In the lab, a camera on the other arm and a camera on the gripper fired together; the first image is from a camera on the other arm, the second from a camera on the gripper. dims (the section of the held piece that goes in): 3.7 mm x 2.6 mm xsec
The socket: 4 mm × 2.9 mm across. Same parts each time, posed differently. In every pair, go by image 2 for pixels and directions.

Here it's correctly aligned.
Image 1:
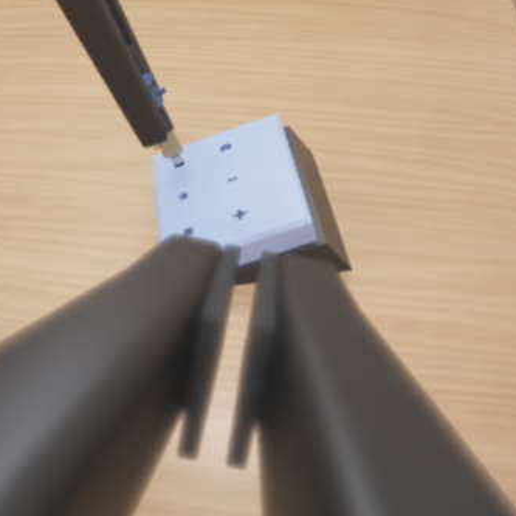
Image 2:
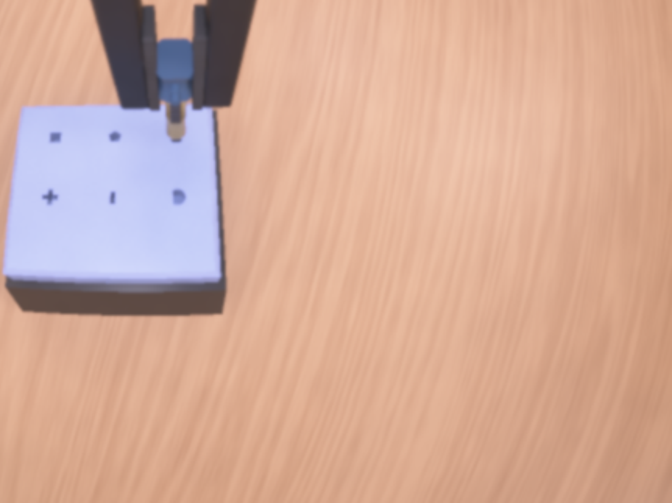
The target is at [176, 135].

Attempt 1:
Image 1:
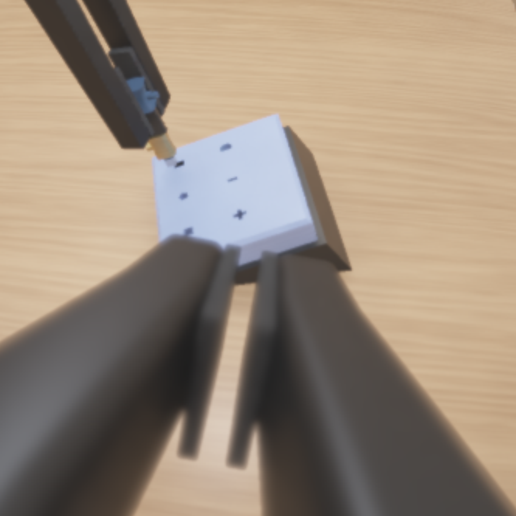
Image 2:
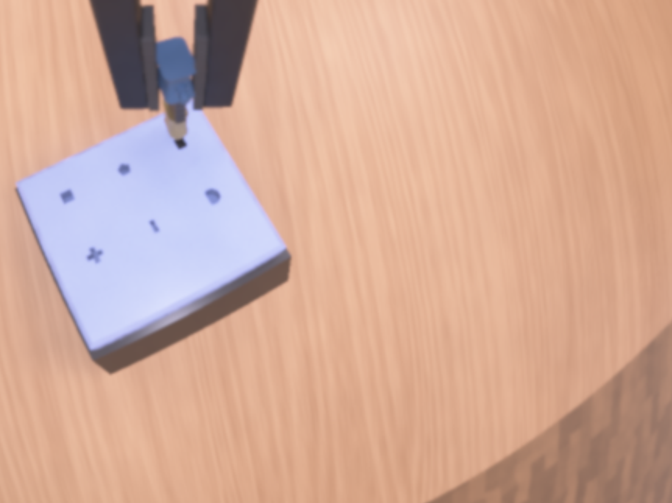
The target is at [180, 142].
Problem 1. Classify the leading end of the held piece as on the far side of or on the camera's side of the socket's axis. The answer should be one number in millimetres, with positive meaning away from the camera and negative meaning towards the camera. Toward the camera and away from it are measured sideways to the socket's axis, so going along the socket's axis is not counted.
2.0
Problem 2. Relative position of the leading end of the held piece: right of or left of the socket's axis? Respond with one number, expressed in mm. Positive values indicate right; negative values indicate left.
-1.0
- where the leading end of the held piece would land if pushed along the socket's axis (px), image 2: [176, 135]

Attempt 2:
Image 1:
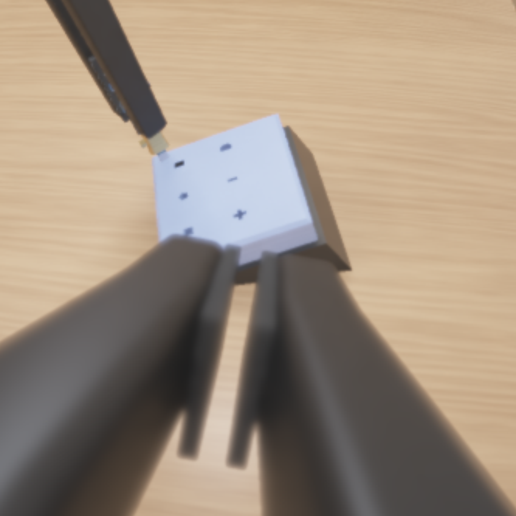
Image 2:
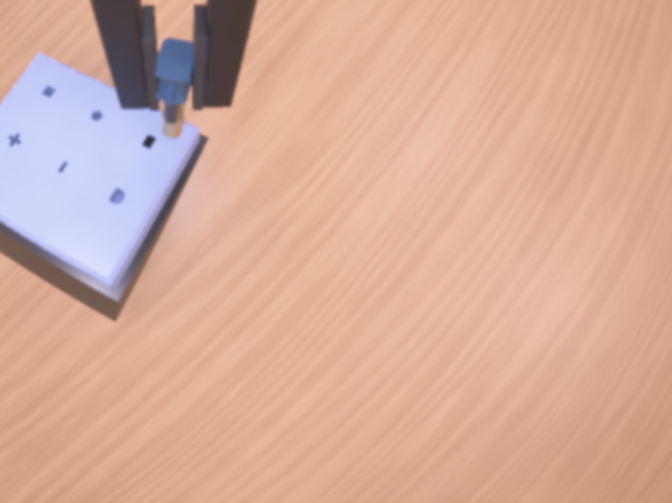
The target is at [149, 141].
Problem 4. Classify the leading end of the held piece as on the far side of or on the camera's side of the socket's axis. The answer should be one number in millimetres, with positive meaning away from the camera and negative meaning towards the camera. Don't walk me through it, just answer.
1.7
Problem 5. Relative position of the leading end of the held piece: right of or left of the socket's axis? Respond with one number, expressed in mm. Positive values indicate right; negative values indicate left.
6.8
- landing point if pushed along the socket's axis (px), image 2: [173, 134]

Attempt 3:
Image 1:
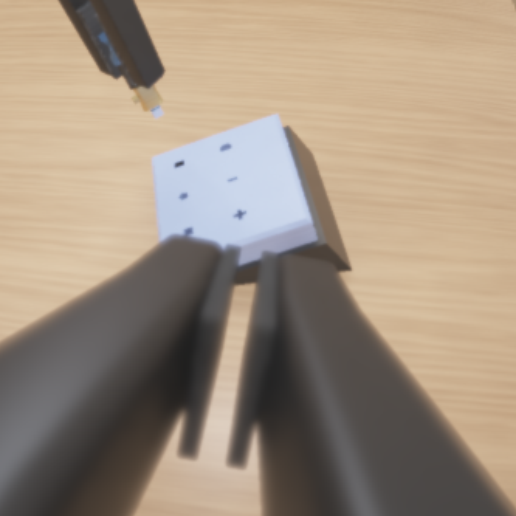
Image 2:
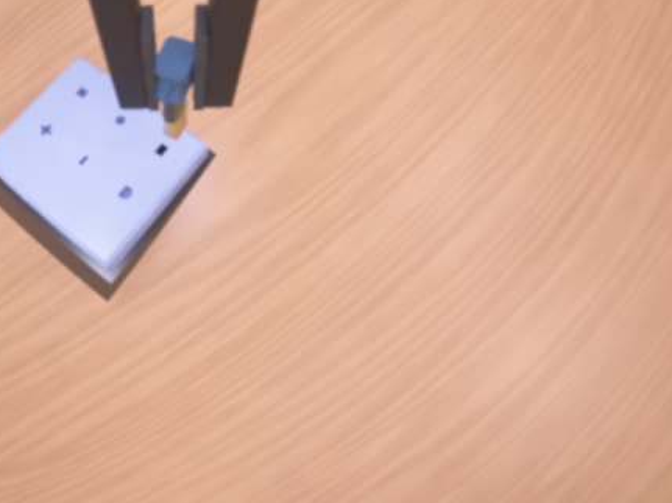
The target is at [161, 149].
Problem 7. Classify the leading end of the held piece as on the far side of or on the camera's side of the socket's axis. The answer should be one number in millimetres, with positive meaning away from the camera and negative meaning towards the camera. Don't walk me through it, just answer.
-4.0
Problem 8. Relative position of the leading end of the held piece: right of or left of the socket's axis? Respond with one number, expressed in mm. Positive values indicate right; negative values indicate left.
4.3
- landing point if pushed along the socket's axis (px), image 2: [175, 160]

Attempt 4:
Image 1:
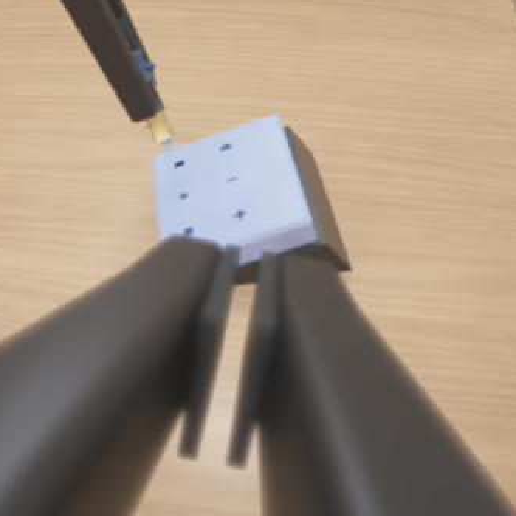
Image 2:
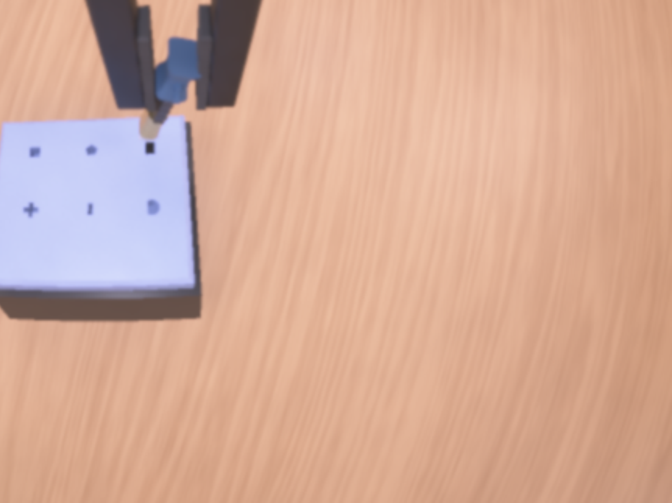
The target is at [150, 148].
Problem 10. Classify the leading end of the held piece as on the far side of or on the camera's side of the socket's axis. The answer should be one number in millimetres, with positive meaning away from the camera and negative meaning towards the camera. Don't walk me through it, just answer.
0.3
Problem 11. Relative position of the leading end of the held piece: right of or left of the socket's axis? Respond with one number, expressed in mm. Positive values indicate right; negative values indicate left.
-1.1
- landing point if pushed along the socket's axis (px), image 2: [146, 147]
